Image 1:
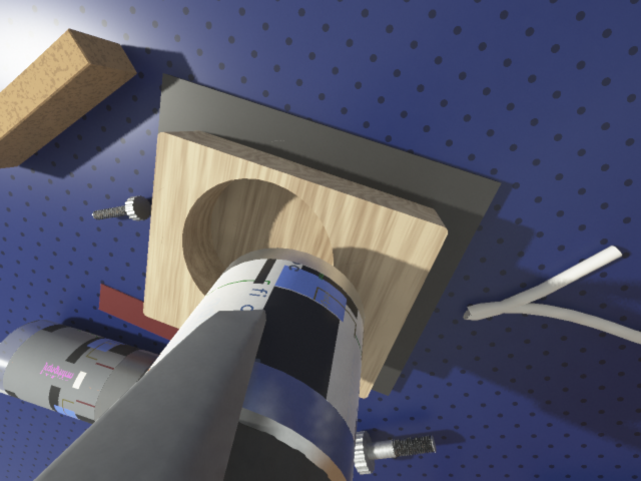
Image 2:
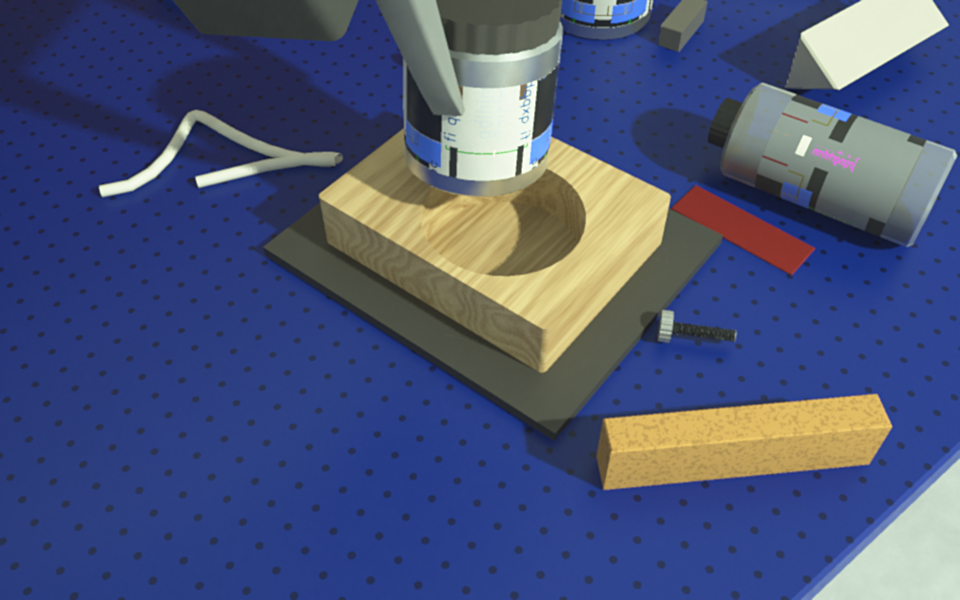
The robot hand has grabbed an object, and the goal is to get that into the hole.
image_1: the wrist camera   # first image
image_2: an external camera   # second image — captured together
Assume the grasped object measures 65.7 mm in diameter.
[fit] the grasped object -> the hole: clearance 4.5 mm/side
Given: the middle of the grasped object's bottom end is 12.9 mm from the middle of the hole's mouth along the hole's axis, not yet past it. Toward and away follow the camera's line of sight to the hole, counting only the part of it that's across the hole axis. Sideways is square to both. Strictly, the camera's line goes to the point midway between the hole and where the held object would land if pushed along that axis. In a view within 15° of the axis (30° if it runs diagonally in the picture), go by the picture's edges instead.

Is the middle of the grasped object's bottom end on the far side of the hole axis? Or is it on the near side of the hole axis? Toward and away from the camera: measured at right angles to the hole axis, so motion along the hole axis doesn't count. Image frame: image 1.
Far side

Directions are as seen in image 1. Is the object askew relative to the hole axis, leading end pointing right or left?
Left

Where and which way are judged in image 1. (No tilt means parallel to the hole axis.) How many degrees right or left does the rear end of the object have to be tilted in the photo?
5° left.

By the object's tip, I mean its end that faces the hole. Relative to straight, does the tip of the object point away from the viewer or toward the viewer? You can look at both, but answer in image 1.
toward
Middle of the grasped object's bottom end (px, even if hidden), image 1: (290, 309)
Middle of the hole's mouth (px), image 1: (255, 258)
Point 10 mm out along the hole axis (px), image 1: (246, 267)
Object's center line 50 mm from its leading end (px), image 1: (247, 420)
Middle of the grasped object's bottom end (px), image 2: (476, 158)
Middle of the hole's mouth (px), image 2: (503, 214)
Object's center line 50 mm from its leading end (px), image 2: (481, 57)
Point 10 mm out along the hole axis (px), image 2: (503, 198)
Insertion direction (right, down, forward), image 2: [0.00, 0.65, 0.76]
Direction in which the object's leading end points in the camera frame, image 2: [-0.05, 0.75, 0.66]
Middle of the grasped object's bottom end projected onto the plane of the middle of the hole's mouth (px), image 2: (476, 179)
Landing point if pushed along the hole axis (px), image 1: (297, 294)

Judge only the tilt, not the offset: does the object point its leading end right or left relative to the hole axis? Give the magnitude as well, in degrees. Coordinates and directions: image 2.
Left, 3°

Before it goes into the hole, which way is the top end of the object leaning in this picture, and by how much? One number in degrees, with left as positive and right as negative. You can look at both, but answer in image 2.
-3°

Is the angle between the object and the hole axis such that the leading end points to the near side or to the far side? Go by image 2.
Near side

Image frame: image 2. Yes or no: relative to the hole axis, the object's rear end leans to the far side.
Yes
